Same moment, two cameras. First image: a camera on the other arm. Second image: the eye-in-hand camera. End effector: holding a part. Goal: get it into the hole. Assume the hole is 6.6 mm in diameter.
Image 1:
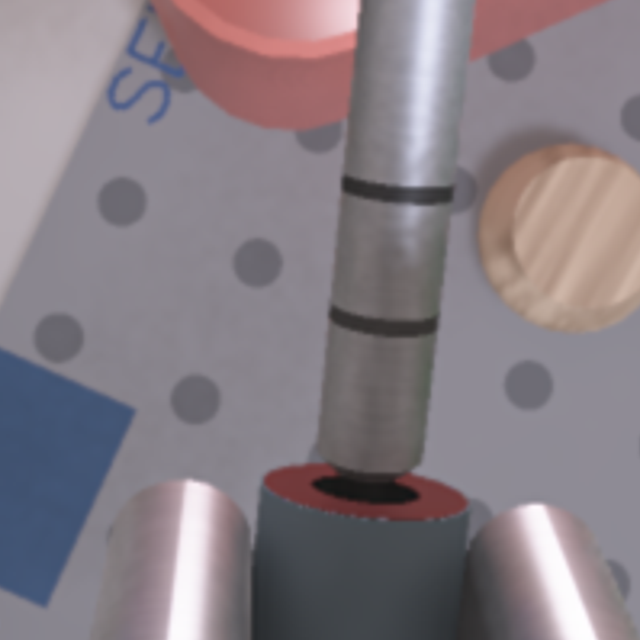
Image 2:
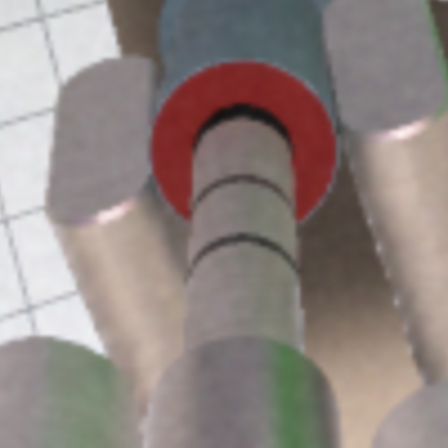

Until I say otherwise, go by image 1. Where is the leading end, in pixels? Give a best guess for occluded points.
(368, 467)
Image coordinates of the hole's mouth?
(365, 490)
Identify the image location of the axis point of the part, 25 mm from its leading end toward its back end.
(412, 42)
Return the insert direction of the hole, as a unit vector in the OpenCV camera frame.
[-0.10, 0.99, 0.07]
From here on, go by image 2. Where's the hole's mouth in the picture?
(243, 151)
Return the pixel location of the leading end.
(242, 158)
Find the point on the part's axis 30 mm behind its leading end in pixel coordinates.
(243, 420)
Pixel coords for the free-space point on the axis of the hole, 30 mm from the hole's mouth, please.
(230, 328)
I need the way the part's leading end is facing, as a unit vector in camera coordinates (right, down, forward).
[0.02, -0.35, 0.94]
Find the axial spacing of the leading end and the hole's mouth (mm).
1.4 mm
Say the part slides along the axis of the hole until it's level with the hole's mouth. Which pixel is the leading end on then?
(243, 151)
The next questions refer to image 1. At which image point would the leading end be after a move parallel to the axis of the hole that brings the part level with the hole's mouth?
(365, 490)
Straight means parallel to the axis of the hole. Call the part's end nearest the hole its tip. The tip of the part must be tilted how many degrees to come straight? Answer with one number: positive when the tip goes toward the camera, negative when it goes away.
+8.4°
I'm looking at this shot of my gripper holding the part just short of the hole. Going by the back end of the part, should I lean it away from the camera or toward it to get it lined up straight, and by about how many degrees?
Away from the camera, 8.4°
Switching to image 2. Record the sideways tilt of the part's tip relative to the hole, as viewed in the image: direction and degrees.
Left, 1.9°
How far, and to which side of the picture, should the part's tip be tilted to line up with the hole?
1.9° to the right
